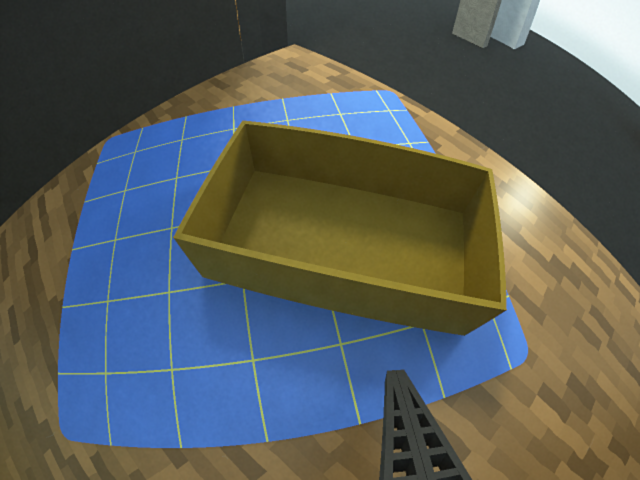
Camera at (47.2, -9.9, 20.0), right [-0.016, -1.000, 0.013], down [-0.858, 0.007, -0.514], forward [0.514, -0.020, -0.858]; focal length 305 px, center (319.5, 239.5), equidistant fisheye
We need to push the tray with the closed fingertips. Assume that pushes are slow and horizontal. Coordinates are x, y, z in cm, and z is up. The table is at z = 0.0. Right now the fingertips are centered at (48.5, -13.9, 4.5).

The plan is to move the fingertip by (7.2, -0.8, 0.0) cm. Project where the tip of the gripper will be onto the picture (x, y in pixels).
(394, 250)

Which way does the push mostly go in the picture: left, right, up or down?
up

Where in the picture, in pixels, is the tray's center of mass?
(349, 227)

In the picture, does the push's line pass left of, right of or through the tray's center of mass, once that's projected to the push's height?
Right of it

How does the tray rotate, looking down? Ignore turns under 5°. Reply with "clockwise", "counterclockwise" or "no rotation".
counterclockwise
